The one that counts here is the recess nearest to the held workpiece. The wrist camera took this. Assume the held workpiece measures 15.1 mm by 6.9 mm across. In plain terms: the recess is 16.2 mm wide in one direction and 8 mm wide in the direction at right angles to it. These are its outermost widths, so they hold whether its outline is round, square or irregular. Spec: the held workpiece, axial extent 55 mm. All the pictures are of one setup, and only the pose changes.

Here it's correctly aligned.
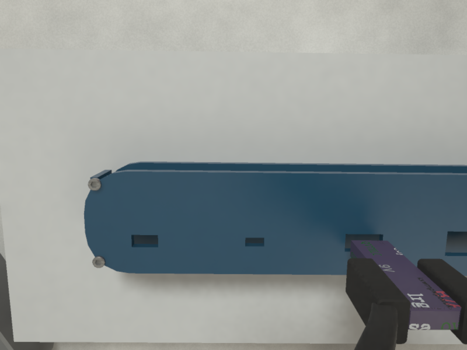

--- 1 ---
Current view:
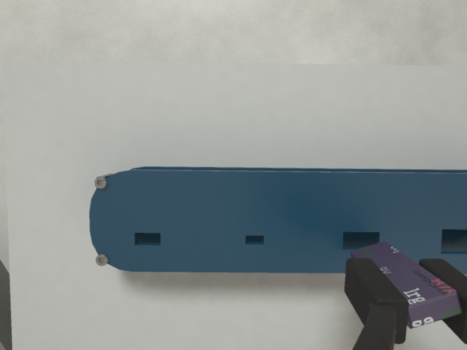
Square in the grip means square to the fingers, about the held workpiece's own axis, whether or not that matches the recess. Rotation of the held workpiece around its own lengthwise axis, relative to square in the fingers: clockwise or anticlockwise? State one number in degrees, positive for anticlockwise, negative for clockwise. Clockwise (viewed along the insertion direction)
+18

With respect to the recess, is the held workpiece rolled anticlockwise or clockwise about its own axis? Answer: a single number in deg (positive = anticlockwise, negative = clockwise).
+18

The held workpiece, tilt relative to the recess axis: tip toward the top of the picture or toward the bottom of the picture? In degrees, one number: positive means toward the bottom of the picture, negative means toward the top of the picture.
0
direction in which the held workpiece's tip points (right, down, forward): [0.00, -0.08, 1.00]
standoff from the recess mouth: 10 mm

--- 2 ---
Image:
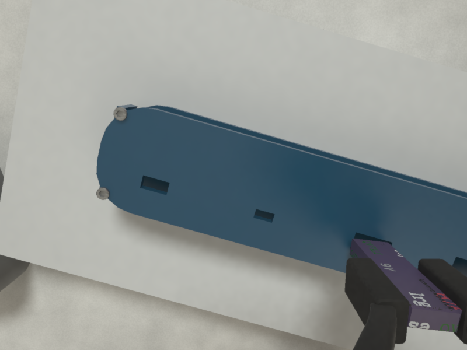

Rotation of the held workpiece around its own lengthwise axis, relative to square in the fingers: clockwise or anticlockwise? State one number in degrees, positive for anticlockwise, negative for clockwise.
-6

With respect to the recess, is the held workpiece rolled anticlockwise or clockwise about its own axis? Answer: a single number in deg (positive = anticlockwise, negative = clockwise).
+9

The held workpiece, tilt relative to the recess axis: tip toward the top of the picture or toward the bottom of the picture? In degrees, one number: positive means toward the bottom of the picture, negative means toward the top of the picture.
+2
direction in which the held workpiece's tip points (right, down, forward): [-0.01, -0.18, 0.98]
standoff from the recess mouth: 2 mm
